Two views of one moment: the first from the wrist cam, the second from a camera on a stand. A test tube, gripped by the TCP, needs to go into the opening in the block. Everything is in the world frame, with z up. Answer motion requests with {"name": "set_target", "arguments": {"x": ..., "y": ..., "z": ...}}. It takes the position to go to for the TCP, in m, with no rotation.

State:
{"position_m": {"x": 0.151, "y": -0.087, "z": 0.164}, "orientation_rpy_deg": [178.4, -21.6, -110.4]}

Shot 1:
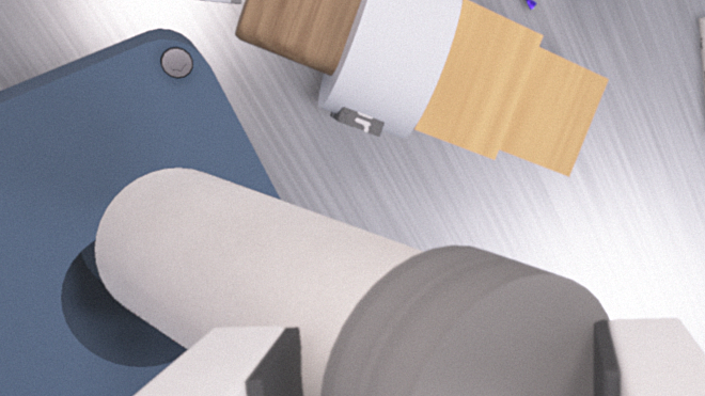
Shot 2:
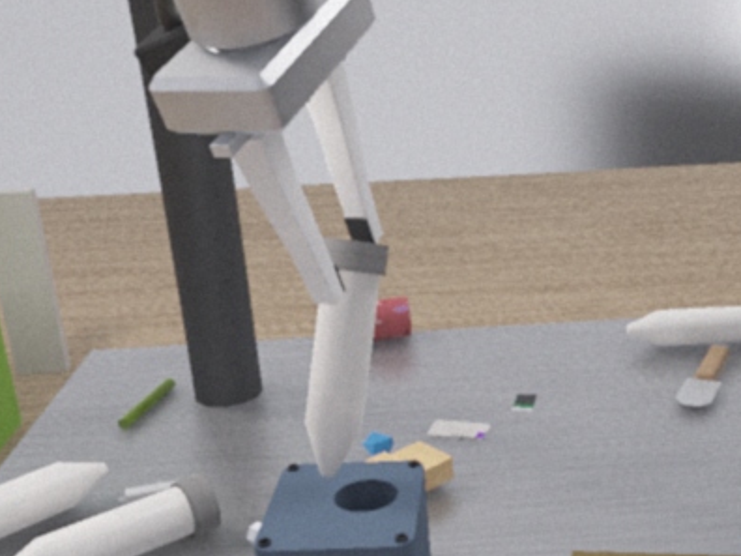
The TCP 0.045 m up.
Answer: {"name": "set_target", "arguments": {"x": 0.151, "y": -0.087, "z": 0.209}}
